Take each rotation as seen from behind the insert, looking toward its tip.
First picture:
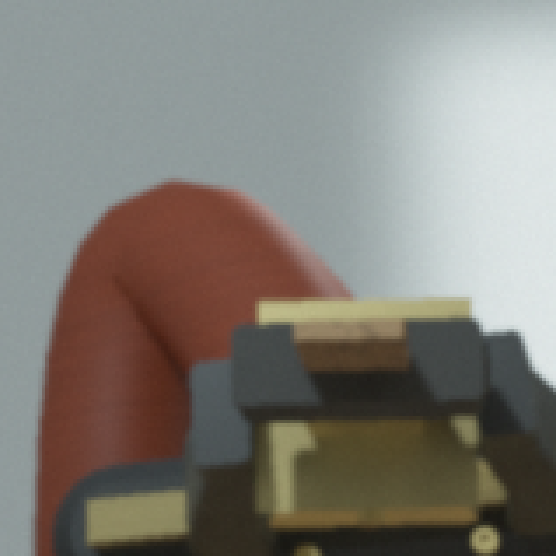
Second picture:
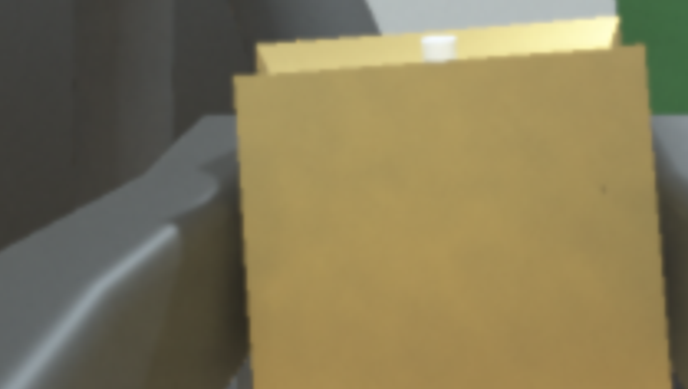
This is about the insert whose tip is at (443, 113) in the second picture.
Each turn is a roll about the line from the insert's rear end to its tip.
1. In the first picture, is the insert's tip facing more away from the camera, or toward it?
Toward

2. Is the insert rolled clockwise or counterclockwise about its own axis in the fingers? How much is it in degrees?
Counterclockwise, 4 deg

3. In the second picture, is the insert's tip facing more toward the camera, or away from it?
Away
